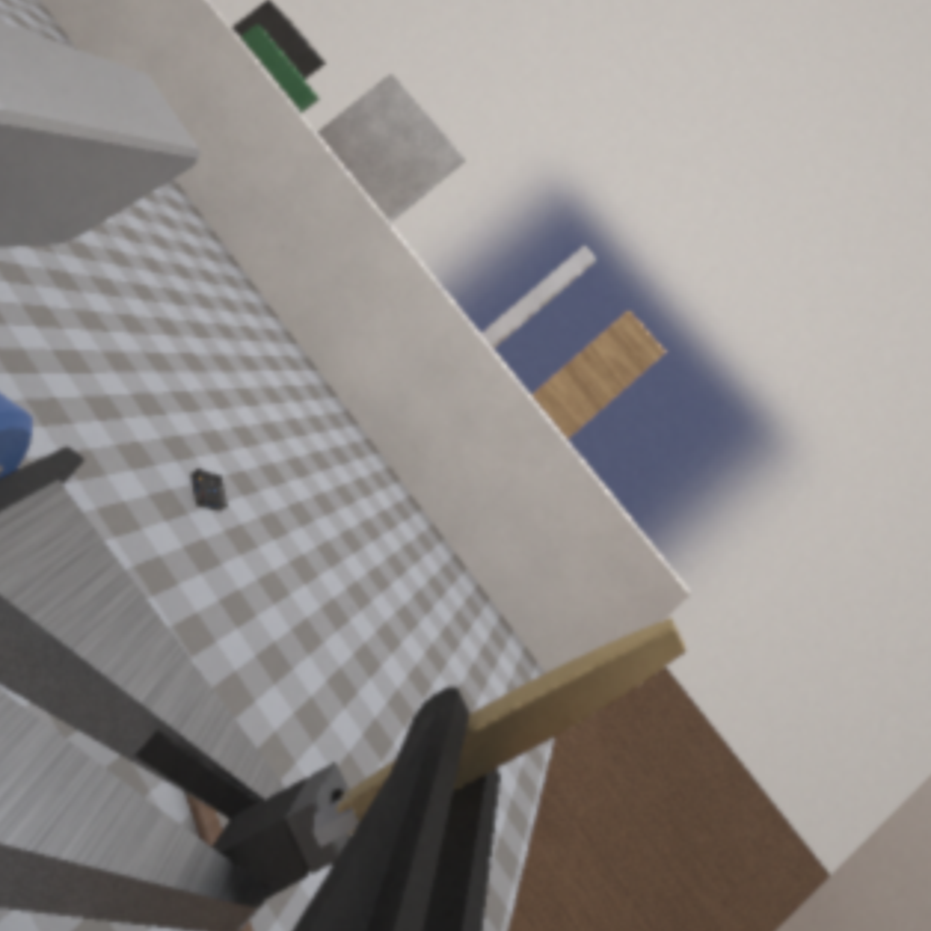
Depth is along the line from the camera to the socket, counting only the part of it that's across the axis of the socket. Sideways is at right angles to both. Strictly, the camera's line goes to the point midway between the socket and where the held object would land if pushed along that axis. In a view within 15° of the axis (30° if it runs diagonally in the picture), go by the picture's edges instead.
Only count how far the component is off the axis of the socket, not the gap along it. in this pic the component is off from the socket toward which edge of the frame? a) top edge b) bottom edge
b
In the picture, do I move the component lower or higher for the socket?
Move it higher in the picture.
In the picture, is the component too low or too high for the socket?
It's too low in the picture.
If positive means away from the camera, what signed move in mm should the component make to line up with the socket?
+7.2 mm
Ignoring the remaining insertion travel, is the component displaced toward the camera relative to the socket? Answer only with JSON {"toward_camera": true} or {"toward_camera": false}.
{"toward_camera": true}
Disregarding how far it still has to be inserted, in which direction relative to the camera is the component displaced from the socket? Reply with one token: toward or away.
toward
